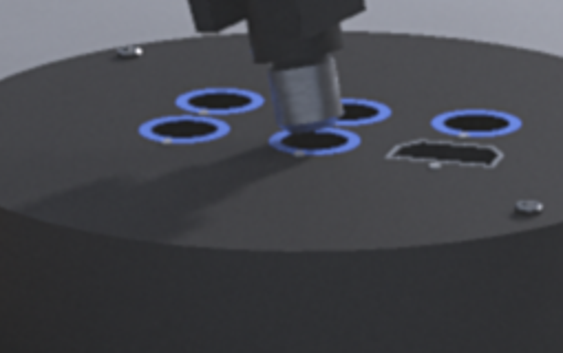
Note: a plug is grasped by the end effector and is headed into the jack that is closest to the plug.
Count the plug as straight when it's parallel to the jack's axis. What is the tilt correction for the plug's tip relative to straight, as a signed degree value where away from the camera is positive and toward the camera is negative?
+10°
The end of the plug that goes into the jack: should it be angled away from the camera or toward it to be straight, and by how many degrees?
Away from the camera, 10°
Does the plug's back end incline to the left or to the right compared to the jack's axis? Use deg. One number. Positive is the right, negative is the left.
-9
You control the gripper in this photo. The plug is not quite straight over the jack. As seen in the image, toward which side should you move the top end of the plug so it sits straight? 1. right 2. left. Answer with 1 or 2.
1
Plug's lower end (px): [311, 128]
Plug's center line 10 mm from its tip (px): [302, 76]
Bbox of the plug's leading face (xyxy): [288, 124, 334, 133]
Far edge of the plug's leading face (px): [312, 126]
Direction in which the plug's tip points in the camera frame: [0.16, 0.96, 0.23]
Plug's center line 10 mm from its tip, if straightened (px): [311, 77]
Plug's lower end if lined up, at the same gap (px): [314, 128]
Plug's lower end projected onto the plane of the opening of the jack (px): [311, 141]
